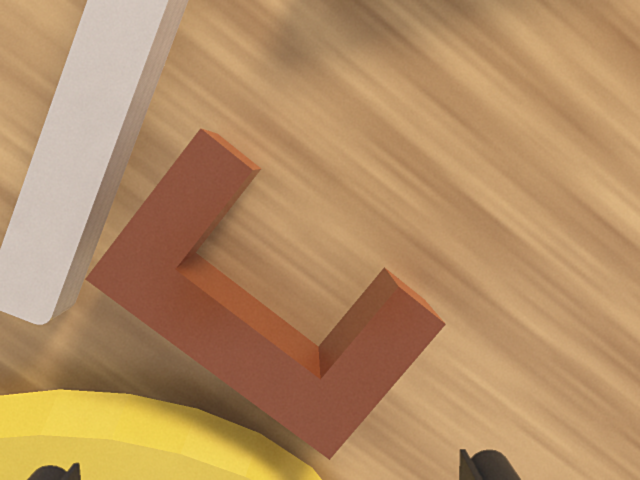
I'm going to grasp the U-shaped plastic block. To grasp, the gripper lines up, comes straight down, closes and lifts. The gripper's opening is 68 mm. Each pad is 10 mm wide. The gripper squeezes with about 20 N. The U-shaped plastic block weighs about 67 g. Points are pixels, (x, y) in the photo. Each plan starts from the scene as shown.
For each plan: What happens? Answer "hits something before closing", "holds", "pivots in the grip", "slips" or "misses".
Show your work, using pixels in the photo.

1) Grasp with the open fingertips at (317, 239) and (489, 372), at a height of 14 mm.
Way in: clear.
The fingers overlap it by 13 mm from their tips.
Width at the pads: 16 mm
Once gripped, the pads press on it head-on.
Weight: about 67 g
Center of mass: (259, 304), 44 mm horizontally from the middle of where it's gripped
The pads can hold that.
Answer: holds

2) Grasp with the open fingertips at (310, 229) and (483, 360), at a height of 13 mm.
Way in: clear.
The fingers overlap it by 14 mm from their tips.
Width at the pads: 16 mm
Once gripped, the pads press on it head-on.
Weight: about 67 g
Center of mass: (259, 304), 45 mm horizontally from the middle of where it's gripped
The pads can hold that.
Answer: holds

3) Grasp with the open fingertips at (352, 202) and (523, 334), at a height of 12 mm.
Way in: clear.
Between the pads: nothing. They close 5 mm to the side of it.
Answer: misses
